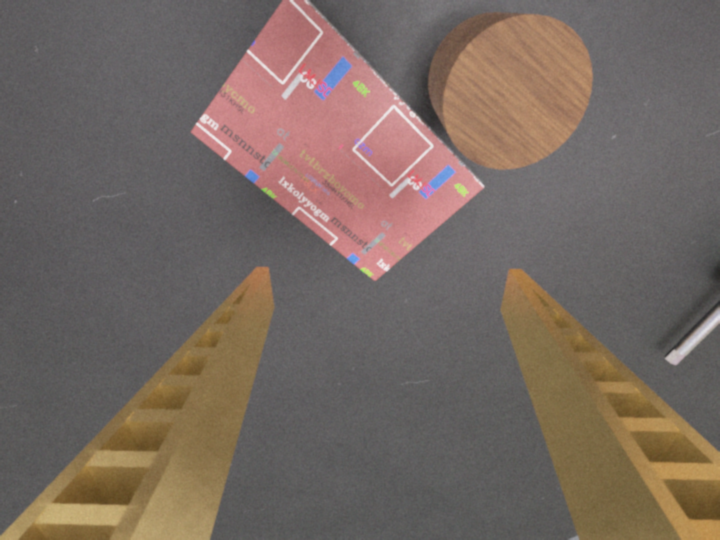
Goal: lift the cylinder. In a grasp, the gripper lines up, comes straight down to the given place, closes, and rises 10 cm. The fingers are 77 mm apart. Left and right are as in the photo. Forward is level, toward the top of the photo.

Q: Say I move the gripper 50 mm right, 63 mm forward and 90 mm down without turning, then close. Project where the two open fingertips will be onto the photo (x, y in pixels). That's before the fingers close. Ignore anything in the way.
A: (413, 51) and (594, 49)

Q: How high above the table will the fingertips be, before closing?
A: 34 mm

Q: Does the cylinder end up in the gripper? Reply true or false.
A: true

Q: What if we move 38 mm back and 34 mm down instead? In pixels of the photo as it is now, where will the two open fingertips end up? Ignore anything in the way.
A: (296, 314) and (469, 316)

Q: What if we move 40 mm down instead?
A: (292, 232) and (479, 233)
